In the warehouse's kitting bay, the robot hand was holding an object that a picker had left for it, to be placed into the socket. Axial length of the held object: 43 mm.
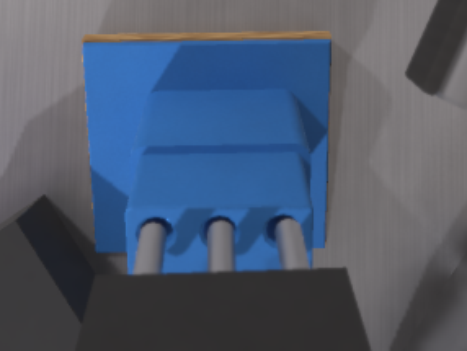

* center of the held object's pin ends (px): (221, 262)
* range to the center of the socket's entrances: 13.7 cm

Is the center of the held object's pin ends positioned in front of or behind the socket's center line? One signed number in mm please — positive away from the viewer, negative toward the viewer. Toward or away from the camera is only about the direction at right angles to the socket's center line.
-4.6
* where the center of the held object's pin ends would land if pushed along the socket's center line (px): (221, 239)

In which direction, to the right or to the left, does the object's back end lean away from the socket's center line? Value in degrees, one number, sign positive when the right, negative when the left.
1
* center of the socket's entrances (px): (220, 260)

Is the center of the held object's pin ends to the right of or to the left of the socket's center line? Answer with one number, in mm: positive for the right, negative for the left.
0.2
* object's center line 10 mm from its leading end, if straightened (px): (221, 302)
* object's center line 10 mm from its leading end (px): (222, 301)
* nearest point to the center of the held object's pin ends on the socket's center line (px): (219, 284)

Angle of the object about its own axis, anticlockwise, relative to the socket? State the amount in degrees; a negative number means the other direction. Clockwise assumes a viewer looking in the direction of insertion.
0

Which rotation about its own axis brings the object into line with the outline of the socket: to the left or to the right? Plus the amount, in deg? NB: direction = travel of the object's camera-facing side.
0°
